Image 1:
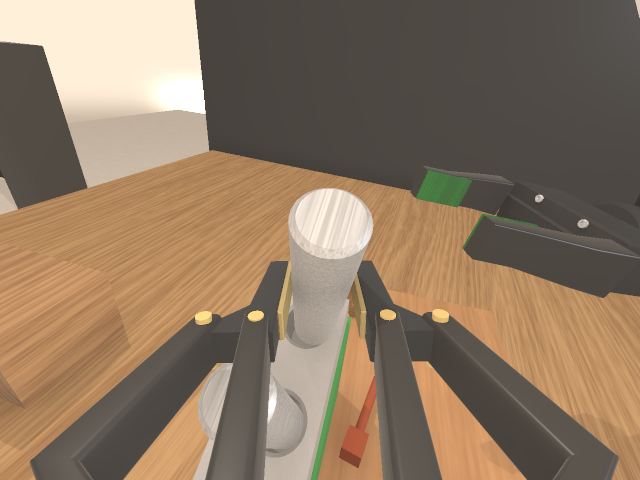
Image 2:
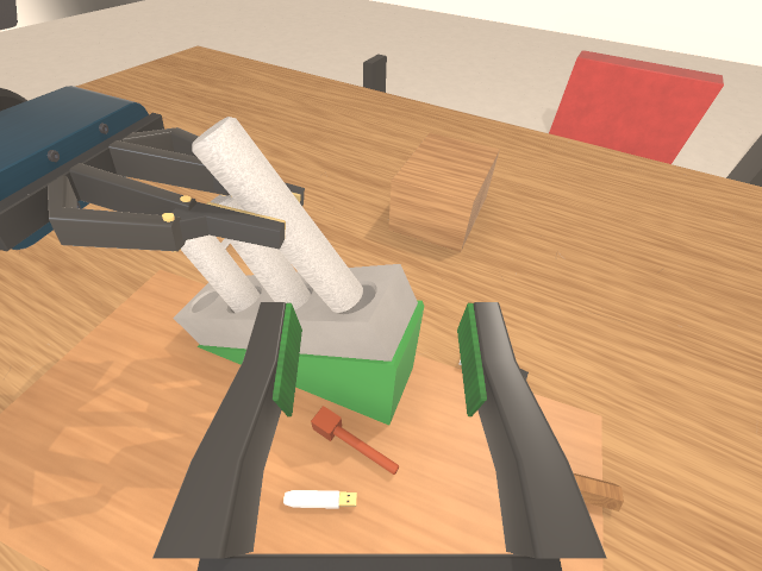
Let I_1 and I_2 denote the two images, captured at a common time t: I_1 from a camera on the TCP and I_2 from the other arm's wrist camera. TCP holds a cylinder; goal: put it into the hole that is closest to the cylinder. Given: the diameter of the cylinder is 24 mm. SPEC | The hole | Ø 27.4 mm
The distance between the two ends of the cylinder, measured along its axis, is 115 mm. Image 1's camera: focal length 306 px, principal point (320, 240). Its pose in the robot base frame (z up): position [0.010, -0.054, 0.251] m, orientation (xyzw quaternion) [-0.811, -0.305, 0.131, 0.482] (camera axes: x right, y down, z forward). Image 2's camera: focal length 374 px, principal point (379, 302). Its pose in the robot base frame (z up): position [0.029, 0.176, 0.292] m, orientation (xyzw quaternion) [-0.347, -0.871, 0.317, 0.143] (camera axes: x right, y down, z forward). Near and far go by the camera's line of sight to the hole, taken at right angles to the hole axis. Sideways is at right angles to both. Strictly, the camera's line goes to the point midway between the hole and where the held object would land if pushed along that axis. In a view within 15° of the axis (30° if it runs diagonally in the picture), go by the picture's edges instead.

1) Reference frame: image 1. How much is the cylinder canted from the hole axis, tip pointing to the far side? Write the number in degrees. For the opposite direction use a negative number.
6
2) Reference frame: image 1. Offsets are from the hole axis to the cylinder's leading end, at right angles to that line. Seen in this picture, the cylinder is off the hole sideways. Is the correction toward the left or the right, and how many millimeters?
Toward the left, 4.1 mm
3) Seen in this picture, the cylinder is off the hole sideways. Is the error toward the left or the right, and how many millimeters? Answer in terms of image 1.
Toward the right, 4.1 mm
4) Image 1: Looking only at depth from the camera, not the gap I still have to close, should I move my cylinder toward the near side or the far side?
Toward the far side.
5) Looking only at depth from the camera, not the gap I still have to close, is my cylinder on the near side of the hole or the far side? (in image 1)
It's on the near side.
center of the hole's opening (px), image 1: (307, 322)
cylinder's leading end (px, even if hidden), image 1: (314, 324)
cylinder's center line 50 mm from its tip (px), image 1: (319, 296)
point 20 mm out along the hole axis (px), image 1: (304, 310)
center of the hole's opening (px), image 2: (354, 296)
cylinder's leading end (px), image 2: (348, 299)
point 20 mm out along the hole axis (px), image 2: (340, 272)
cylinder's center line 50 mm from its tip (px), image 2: (300, 240)
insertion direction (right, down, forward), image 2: [0.38, 0.72, 0.58]
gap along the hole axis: 2.5 mm
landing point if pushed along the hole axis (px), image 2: (349, 302)
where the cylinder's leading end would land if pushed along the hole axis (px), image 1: (314, 326)
